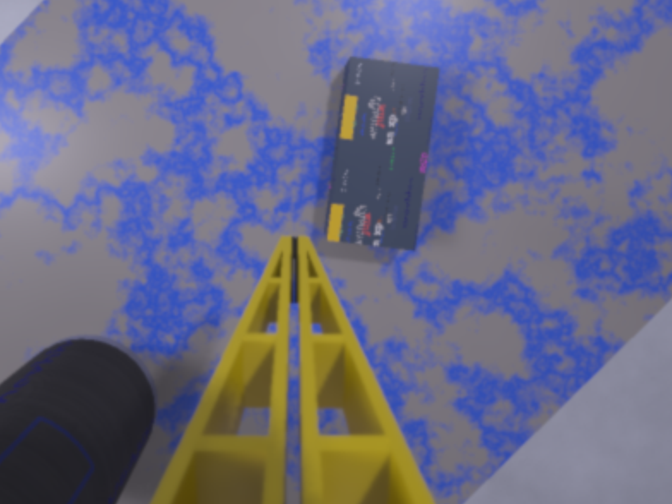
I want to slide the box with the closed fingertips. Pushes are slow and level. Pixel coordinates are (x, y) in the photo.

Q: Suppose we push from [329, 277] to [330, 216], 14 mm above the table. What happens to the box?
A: It slides, and turns clockwise by about 5° (seen from above).
